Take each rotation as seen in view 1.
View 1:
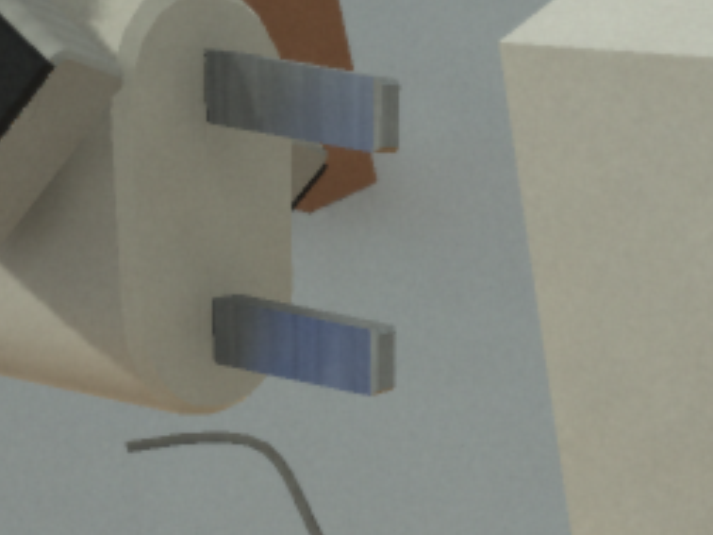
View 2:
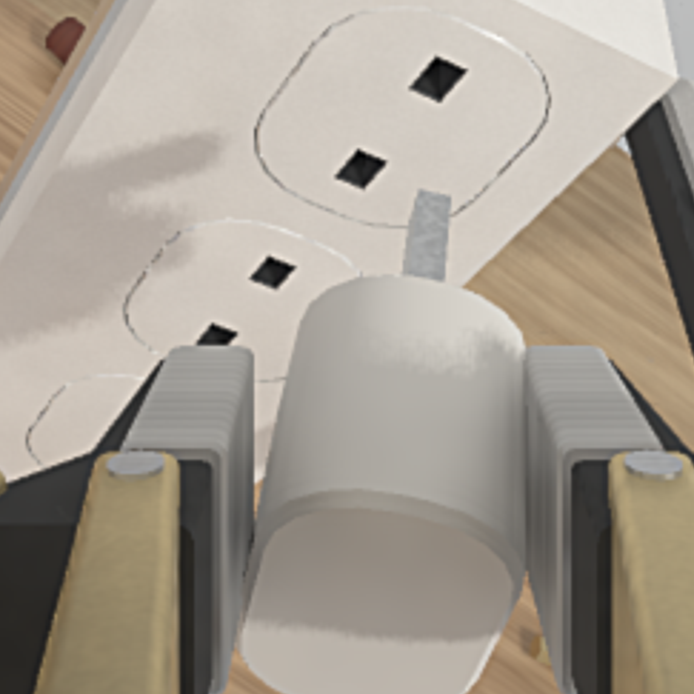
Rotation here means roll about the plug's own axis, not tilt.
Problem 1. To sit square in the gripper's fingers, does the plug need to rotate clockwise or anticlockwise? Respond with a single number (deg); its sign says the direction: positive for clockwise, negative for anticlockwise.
+11

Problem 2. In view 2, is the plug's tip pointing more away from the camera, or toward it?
Away

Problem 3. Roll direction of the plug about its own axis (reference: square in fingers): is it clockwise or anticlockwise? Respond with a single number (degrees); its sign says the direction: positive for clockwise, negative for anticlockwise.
-11

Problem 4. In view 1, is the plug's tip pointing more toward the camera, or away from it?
Toward
